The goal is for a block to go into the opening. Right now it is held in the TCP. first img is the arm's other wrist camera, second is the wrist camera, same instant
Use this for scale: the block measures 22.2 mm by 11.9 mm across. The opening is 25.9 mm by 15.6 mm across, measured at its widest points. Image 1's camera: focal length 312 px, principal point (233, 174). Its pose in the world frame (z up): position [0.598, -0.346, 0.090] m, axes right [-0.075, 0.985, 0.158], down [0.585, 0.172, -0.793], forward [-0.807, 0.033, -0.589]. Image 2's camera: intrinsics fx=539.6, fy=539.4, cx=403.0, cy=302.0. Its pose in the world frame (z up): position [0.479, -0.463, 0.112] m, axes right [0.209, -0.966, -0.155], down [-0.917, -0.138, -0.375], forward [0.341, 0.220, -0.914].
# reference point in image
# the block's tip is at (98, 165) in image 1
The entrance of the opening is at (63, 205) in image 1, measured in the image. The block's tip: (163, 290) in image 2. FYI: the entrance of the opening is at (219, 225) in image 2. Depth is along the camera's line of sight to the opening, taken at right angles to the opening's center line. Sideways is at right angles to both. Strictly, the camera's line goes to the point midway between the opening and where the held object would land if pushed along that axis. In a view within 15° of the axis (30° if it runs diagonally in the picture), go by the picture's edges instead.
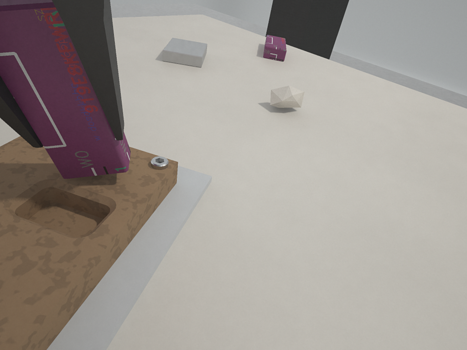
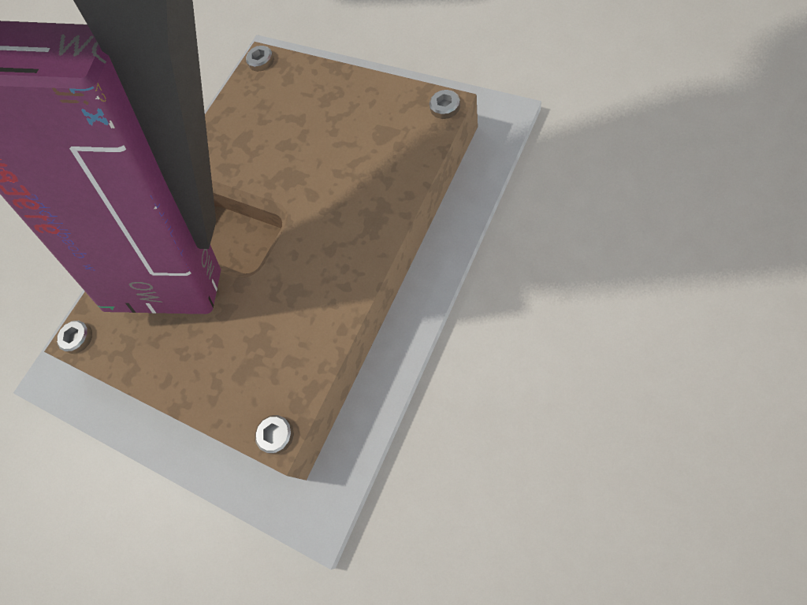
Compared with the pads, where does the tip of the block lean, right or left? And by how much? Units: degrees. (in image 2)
Left, 1°
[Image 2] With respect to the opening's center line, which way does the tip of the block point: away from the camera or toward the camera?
Away
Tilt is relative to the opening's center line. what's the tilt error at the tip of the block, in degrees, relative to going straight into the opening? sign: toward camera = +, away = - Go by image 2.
-3°
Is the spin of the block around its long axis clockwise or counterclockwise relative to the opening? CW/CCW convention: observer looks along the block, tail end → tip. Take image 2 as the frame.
Counterclockwise
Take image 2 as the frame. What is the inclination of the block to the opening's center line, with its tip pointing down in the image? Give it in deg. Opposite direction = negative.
+14
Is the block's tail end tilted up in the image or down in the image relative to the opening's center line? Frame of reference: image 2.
Up
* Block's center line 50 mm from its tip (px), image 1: (30, 19)
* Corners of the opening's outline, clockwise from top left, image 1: (8, 208), (46, 180), (113, 203), (82, 235)
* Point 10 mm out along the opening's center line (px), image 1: (57, 181)
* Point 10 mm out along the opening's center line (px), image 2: (196, 201)
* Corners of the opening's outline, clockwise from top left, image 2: (192, 182), (284, 213), (249, 273), (156, 237)
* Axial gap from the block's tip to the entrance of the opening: 4.2 mm
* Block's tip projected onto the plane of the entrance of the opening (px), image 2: (174, 297)
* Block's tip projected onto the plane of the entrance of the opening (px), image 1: (99, 174)
